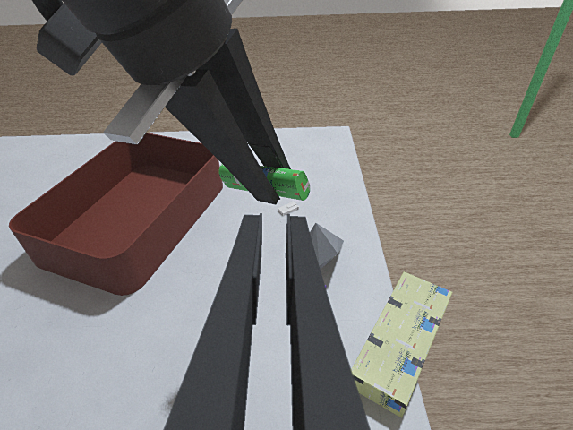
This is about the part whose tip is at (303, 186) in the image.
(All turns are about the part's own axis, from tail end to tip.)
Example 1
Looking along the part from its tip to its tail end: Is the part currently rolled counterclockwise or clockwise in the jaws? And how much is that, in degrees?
clockwise, 8 deg
